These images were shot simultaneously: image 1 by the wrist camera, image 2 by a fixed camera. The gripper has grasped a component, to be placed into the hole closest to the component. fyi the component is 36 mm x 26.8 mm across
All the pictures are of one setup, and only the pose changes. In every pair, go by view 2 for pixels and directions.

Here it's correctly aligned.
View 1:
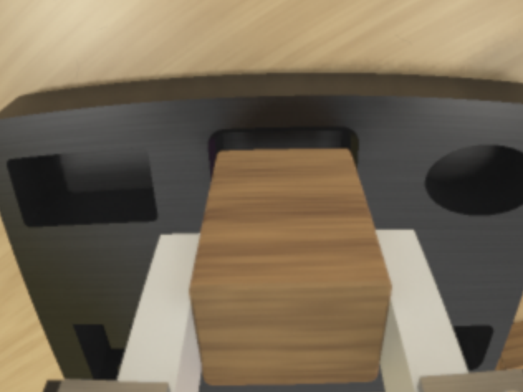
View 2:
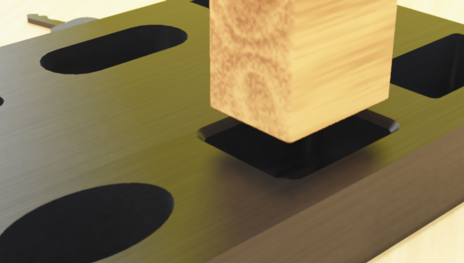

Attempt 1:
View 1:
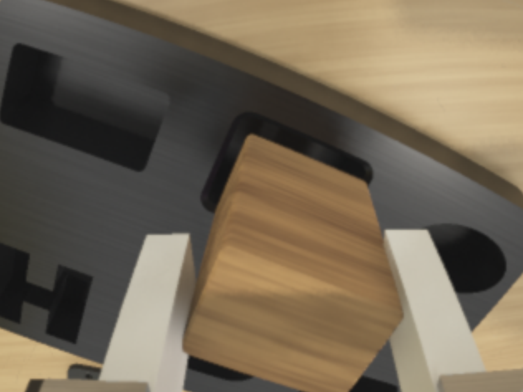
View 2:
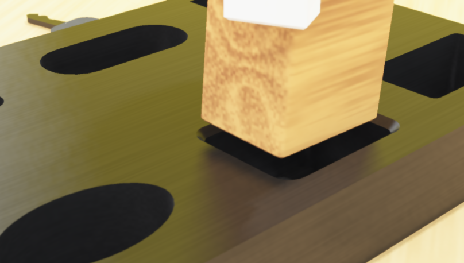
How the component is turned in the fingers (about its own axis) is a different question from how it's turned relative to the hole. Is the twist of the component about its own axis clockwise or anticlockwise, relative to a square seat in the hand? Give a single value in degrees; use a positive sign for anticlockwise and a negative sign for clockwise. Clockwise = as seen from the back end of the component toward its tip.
-24
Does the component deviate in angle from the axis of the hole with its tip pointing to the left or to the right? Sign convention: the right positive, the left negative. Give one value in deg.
-3
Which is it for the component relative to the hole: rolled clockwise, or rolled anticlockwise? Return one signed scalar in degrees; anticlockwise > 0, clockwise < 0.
2
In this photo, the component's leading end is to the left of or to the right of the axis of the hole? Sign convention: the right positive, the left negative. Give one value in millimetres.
-2.3

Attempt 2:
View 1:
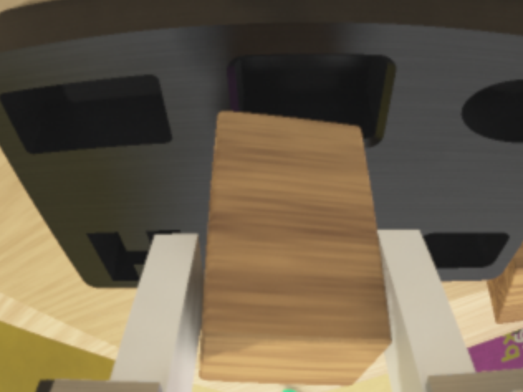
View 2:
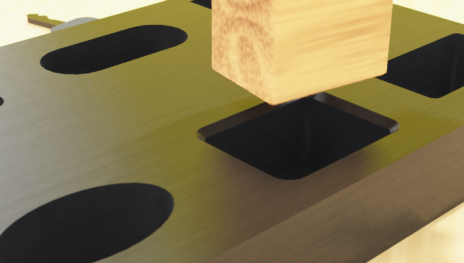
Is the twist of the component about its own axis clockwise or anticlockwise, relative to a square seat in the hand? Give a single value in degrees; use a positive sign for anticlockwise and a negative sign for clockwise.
-10
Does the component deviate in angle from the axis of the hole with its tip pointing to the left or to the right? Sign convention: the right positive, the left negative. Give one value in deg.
0
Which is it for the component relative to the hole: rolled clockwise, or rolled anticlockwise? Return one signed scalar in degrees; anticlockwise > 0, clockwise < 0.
-10
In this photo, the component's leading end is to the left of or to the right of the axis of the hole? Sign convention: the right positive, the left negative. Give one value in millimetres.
-0.7

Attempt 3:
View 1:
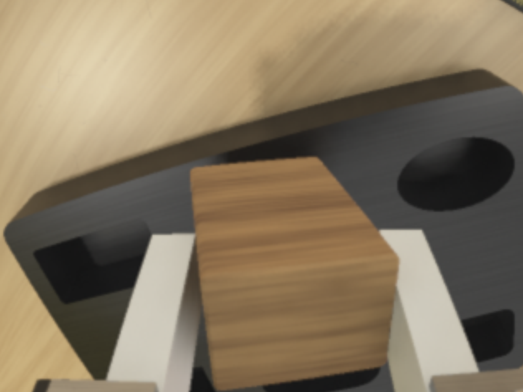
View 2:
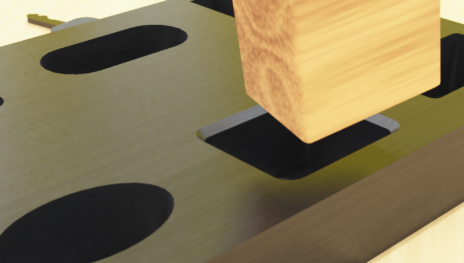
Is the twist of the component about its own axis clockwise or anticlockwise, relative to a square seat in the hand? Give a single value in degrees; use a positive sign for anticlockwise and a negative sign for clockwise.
0
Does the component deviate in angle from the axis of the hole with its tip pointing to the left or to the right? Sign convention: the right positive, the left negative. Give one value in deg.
7
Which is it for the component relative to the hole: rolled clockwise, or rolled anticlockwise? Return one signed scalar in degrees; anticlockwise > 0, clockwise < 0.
-15
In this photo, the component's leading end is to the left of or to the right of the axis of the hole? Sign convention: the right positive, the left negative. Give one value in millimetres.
9.4
